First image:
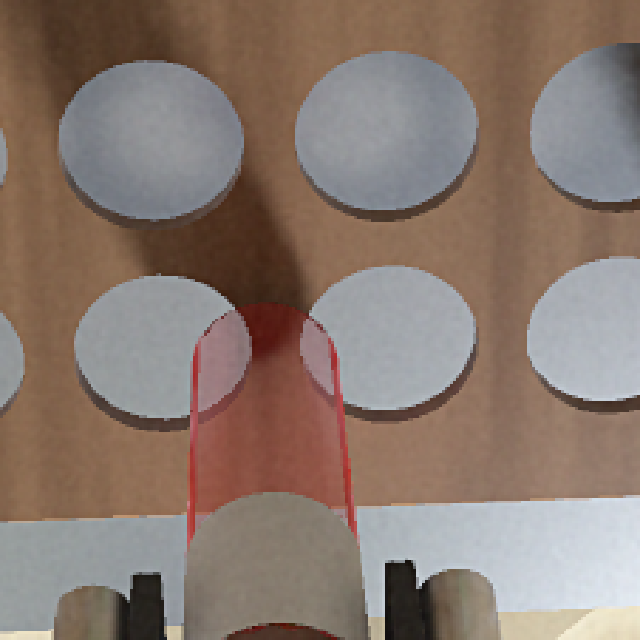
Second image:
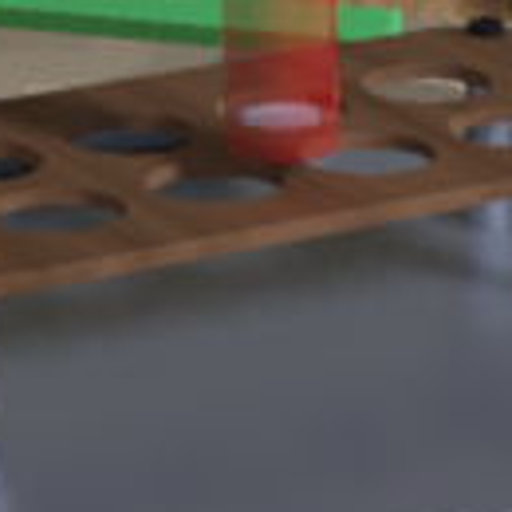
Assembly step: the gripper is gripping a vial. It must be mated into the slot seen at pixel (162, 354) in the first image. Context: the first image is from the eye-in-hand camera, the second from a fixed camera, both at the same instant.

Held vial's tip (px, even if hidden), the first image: (264, 361)
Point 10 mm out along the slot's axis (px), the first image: (158, 423)
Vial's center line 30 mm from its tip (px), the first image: (274, 605)
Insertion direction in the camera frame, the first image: [-0.02, -0.33, 0.94]
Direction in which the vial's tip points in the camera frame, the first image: [-0.02, -0.33, 0.94]
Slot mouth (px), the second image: (215, 180)
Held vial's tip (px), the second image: (283, 148)
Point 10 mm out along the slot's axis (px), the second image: (212, 89)
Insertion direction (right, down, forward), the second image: [-0.03, 0.88, 0.47]
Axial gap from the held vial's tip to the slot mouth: 2.1 mm
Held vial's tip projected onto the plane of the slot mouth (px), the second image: (283, 167)
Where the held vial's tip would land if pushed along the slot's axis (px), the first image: (264, 348)

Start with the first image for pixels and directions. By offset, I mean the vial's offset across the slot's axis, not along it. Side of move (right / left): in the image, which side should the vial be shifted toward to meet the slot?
Left

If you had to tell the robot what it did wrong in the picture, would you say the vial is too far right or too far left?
I'd say it's too far right.

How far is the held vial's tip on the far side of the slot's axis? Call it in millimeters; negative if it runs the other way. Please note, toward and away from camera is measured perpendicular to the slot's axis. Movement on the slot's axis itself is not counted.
-0.7

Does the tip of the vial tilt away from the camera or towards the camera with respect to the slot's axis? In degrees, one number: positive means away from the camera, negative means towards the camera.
0

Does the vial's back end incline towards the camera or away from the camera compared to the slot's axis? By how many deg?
0°

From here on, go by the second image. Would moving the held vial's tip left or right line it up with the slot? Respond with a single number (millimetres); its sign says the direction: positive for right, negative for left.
-7.3

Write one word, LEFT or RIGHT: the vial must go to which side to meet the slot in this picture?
LEFT
